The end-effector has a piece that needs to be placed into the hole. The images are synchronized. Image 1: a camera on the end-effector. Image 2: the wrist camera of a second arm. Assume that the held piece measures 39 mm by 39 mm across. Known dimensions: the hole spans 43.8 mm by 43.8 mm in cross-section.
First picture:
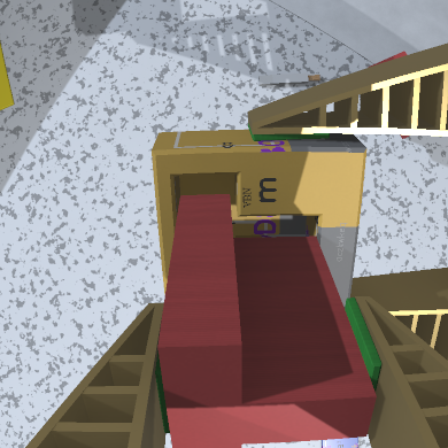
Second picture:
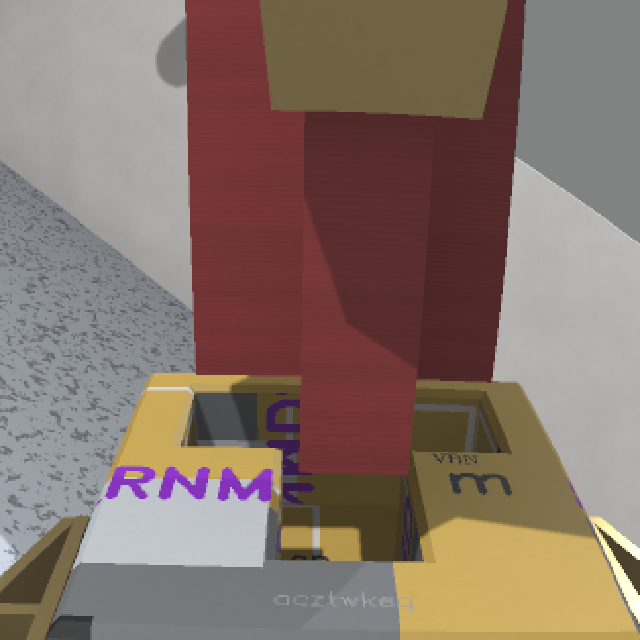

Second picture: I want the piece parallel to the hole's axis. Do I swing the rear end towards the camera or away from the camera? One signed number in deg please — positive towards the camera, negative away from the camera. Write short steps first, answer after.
If it were straight, the piece would be seen about 65° from end-on
It's seen about 65° from end-on
Its rear end leans 65 - 65 = 0°
Final answer: 0
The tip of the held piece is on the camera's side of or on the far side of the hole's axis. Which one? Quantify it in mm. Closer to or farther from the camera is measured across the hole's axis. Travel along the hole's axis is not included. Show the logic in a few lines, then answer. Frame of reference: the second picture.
The second picture: tip at (346, 395), hole at (344, 457)
The first picture: tip at (250, 254), hole at (248, 241)
Let g be the gap along the axis, d the offset away from the second picture's camera, and s the offset to the right in the second picture
s ≈ 0.0 mm
In the second picture it looks 7.7 mm out along the axis: 0.88 g + 0.48 d = 7.7
In the first picture it looks 0.0 mm across the axis (right is positive): -0.98 d + 0.18 s = 0.0
Solving: g = 8.8 mm, d = 0.0 mm
Final answer: 0.0 mm
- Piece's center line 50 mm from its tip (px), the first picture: (265, 366)
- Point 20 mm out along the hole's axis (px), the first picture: (252, 273)
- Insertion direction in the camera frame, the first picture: [-0.03, -0.55, 0.83]
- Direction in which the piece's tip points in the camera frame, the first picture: [-0.03, -0.55, 0.83]
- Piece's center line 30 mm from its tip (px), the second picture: (356, 154)
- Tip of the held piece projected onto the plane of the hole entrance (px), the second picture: (344, 457)
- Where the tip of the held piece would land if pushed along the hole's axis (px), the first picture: (248, 241)
